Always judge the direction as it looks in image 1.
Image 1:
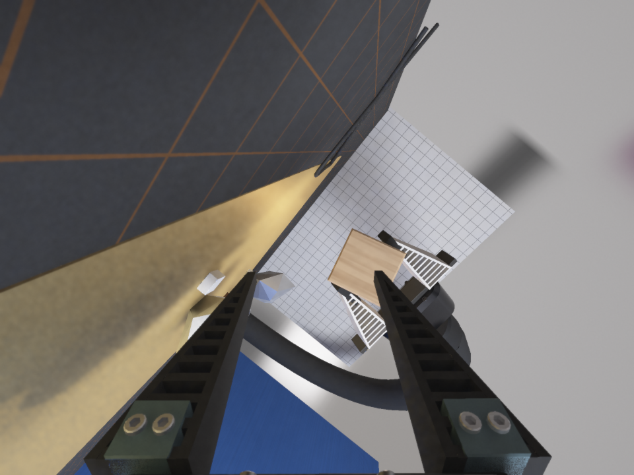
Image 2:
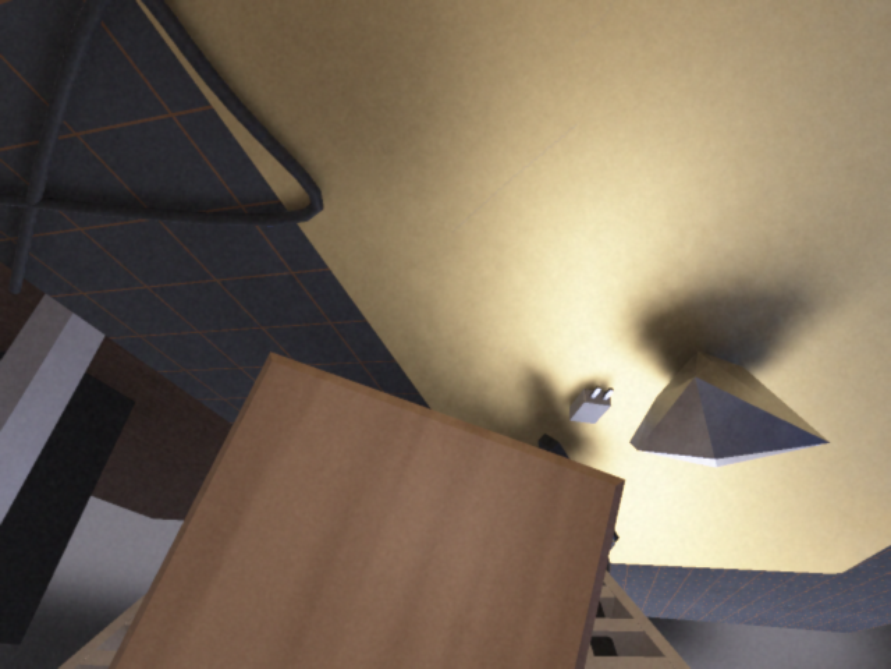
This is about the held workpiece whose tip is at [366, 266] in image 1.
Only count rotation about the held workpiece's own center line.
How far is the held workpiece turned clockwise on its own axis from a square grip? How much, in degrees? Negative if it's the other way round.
-19
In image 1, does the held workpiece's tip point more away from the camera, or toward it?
toward
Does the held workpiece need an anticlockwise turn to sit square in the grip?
no
